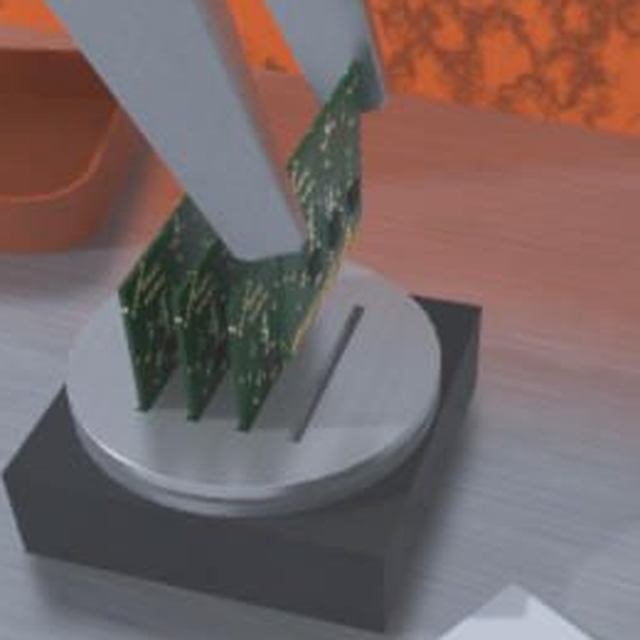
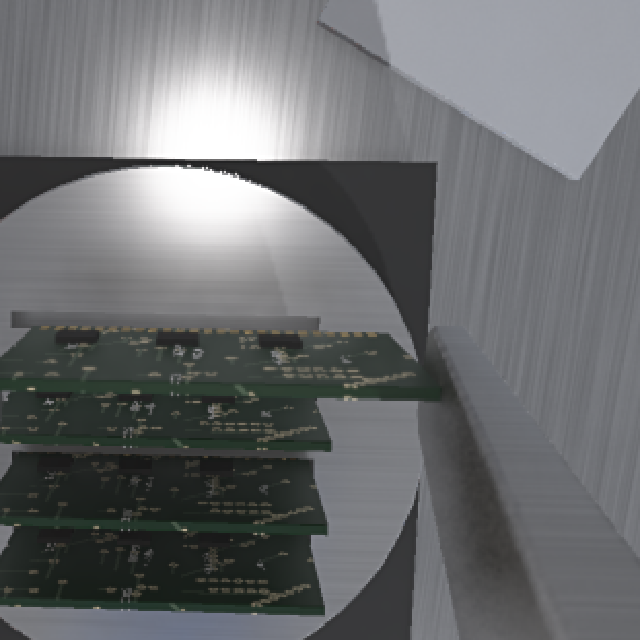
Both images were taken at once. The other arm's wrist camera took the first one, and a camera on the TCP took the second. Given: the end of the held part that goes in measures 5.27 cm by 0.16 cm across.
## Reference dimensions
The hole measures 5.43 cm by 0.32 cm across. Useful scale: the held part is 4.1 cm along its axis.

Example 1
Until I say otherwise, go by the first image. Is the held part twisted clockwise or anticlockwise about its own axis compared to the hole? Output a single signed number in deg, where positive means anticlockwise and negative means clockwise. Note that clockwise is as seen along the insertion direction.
0
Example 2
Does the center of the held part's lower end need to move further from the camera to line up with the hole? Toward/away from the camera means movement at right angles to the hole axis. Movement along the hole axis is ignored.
Yes
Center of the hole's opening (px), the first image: (328, 370)
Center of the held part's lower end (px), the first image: (324, 290)
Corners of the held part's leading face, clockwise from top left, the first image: (354, 227), (361, 228), (291, 360), (283, 359)
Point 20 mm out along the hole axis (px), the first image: (325, 303)
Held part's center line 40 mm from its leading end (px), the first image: (318, 124)
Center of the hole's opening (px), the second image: (164, 322)
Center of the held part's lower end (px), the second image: (209, 334)
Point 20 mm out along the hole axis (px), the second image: (158, 340)
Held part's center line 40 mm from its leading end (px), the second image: (208, 387)
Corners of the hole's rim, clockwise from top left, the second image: (11, 310), (319, 316), (319, 334), (11, 328)
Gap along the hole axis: 30 mm
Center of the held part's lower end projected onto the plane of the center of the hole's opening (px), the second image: (210, 308)
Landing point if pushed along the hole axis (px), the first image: (328, 392)
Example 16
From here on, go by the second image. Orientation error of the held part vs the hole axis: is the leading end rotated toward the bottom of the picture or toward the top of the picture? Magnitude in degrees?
0°
